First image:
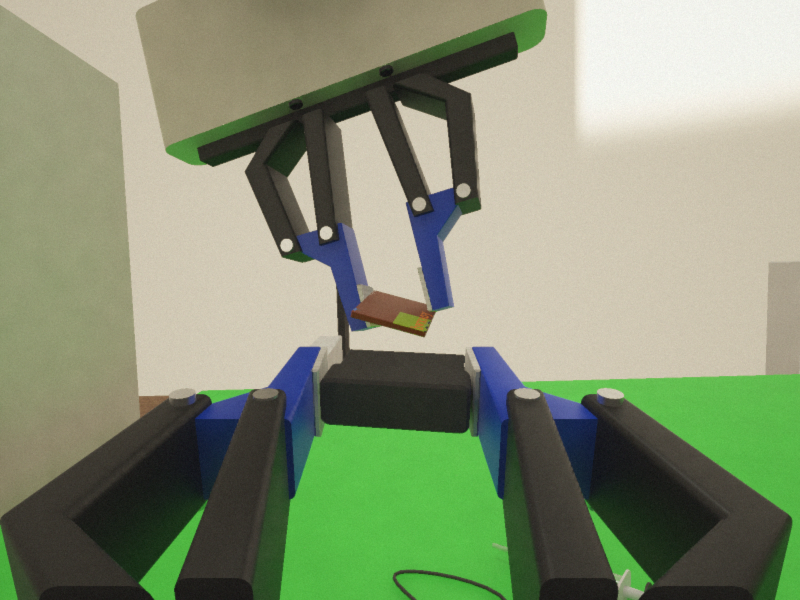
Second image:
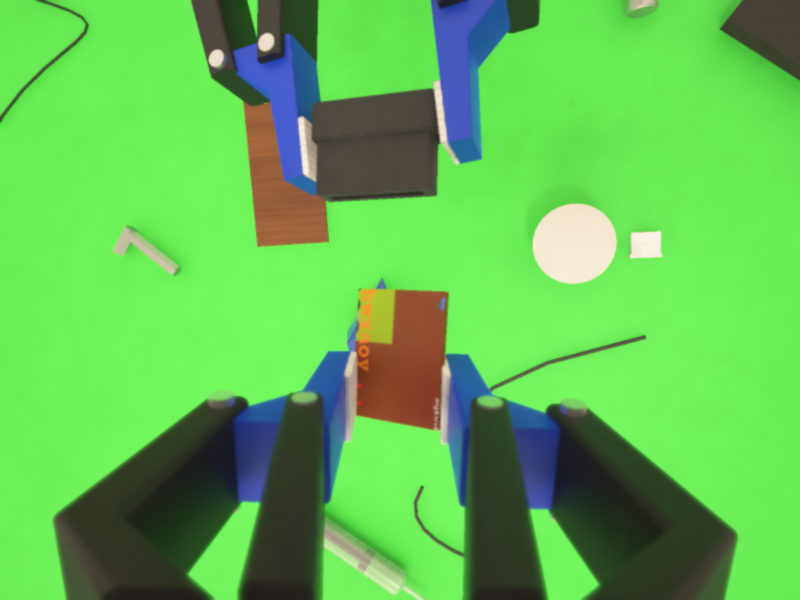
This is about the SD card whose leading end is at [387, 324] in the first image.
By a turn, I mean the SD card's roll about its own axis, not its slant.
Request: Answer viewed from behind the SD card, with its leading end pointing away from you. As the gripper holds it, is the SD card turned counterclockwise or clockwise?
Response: Counterclockwise
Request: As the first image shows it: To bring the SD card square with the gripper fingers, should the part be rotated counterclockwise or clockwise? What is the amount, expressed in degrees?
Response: 30° counterclockwise
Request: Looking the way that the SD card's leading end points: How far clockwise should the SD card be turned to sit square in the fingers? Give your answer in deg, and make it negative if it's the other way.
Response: 30
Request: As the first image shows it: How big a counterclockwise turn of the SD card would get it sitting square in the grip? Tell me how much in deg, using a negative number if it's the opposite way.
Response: 30
